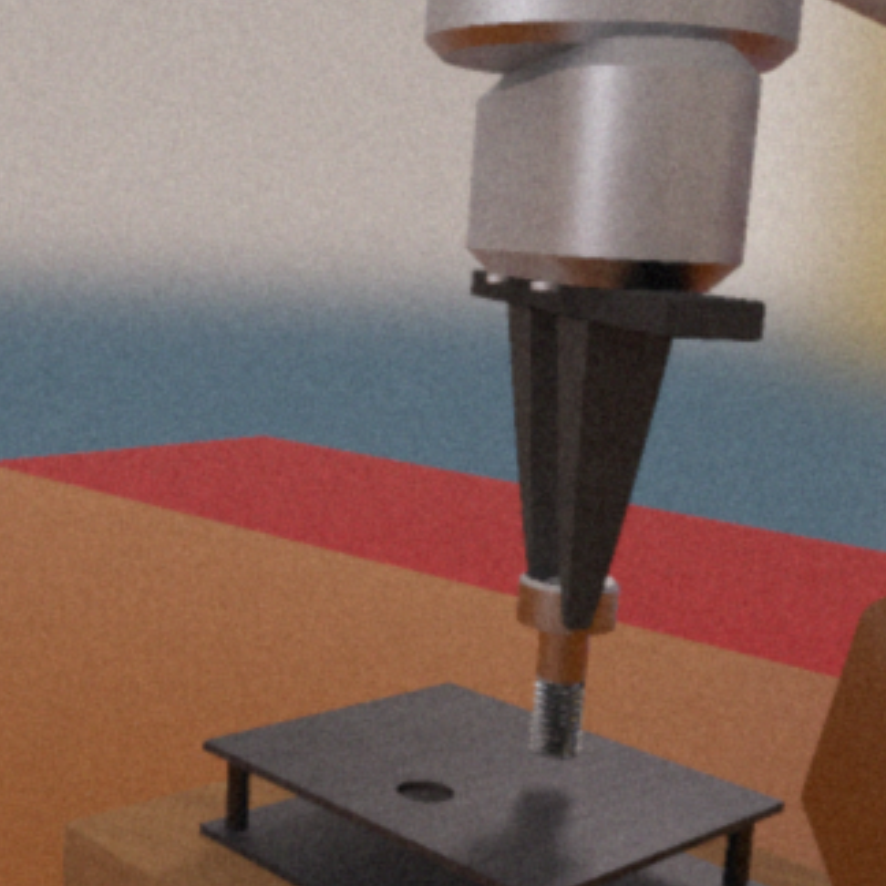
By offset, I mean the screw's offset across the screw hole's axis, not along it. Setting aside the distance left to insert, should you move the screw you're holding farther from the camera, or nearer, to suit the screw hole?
Nearer
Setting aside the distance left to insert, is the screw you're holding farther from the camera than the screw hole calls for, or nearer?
Farther
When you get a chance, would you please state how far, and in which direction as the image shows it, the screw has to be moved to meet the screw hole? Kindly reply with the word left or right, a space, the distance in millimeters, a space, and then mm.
left 24.2 mm
